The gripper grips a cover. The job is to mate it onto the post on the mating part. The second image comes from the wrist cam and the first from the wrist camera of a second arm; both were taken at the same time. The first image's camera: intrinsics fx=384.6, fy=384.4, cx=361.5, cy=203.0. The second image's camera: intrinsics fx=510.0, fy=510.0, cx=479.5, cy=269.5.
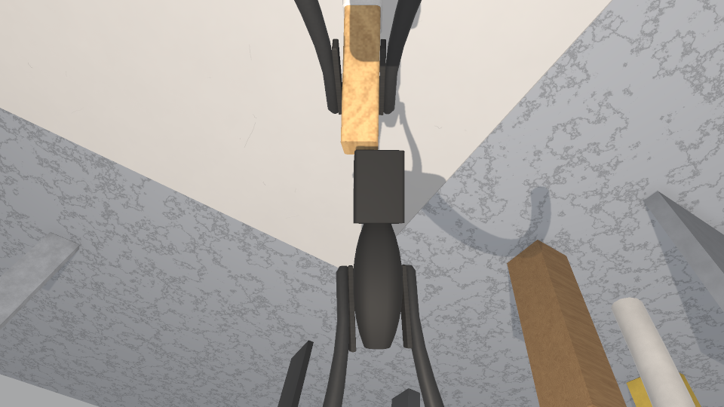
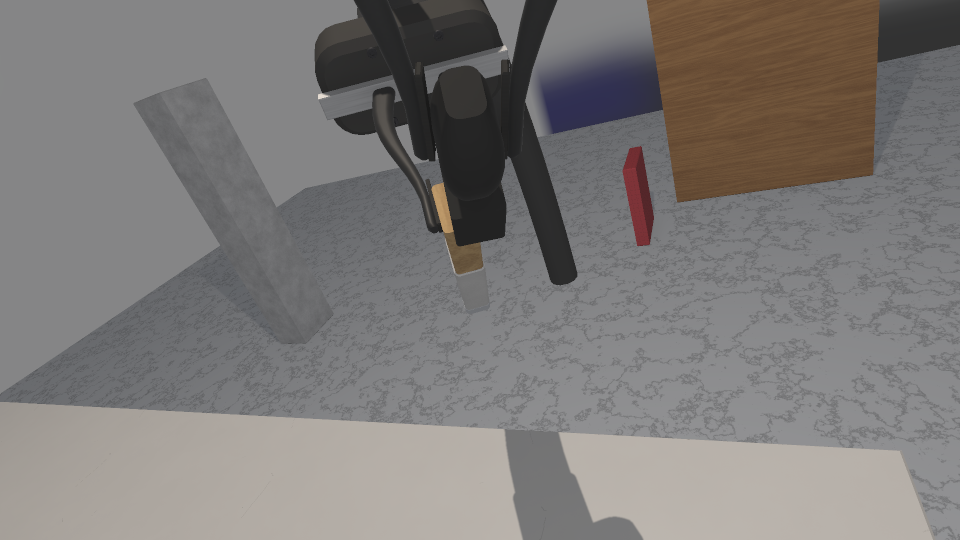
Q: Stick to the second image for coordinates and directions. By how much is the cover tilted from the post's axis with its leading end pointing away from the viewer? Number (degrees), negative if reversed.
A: +1.8
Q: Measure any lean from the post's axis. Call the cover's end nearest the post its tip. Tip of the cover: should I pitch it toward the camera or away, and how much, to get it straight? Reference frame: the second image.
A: Toward, 1.8°
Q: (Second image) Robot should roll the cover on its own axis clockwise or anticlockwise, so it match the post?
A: anticlockwise
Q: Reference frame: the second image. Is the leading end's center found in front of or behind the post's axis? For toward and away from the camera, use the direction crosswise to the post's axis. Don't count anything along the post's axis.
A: In front
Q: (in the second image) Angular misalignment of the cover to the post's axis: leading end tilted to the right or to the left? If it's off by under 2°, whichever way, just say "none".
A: none
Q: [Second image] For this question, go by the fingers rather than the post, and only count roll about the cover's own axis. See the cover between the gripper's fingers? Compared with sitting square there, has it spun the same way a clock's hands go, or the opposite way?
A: It has spun the opposite way to a clock's hands, by 10.9°.
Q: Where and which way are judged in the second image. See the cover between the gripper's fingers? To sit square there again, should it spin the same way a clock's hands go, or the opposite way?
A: It should spin the same way as a clock's hands, by 10.9°.
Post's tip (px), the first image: (360, 148)
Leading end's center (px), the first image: (377, 156)
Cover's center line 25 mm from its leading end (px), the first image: (377, 225)
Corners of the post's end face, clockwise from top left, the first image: (340, 141), (378, 141), (377, 154), (344, 154)
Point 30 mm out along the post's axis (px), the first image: (358, 233)
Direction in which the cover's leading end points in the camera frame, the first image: [0.01, -1.00, 0.07]
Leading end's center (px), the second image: (474, 210)
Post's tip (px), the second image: (454, 205)
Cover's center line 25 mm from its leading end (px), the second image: (471, 177)
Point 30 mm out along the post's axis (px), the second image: (444, 161)
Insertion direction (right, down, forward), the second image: [0.05, 0.31, 0.95]
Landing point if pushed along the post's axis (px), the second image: (474, 212)
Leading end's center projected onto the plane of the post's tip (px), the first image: (377, 151)
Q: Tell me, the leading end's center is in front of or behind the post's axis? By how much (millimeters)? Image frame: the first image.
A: 5 mm behind
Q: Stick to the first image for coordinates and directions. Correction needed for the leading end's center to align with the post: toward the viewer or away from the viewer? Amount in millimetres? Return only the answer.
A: 5 mm toward
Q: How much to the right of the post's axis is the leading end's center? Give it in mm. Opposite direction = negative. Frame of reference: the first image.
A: +6
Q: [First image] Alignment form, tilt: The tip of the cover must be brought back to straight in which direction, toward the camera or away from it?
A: The tip must be brought back 1.9° away from the camera.
